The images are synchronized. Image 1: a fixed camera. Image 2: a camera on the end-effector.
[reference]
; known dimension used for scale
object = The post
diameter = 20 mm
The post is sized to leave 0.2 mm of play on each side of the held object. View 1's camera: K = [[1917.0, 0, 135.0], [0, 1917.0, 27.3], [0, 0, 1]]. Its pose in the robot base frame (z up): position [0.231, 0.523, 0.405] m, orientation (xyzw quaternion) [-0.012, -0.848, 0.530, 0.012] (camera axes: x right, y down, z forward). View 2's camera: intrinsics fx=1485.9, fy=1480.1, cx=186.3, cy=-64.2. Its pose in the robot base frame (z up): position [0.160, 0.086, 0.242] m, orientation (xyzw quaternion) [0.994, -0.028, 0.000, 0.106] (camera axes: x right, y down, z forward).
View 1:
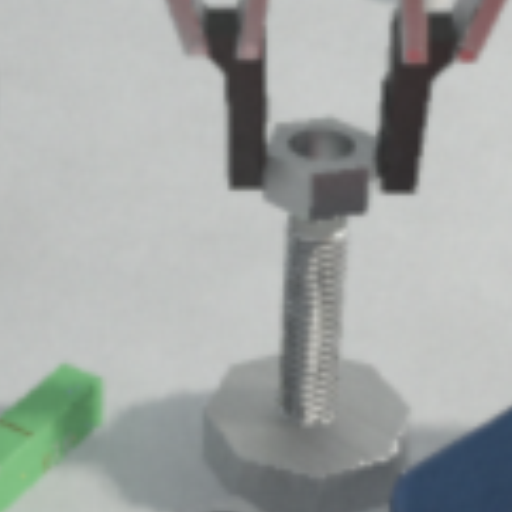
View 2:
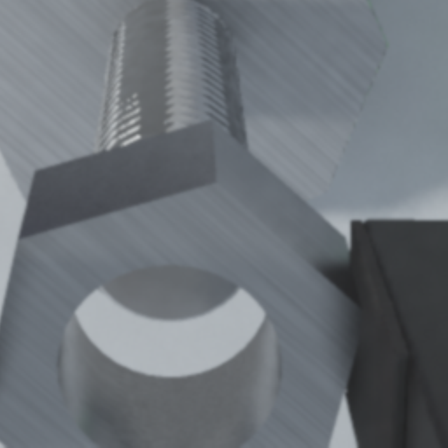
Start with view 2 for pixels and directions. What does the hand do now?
It's lined up and straight, so slide it straight on.

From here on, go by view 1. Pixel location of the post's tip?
(317, 222)

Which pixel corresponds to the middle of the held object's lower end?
(319, 192)

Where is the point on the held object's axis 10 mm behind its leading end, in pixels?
(320, 164)

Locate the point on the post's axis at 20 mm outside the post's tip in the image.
(321, 165)

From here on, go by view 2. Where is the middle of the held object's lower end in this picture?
(170, 285)

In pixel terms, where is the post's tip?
(170, 243)

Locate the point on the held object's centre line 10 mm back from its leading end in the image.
(170, 332)

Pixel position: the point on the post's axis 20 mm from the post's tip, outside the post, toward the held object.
(169, 329)

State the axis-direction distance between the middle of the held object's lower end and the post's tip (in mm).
10.4

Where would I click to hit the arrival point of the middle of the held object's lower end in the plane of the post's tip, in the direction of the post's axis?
(171, 243)

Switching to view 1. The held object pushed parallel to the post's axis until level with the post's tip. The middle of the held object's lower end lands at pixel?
(317, 222)
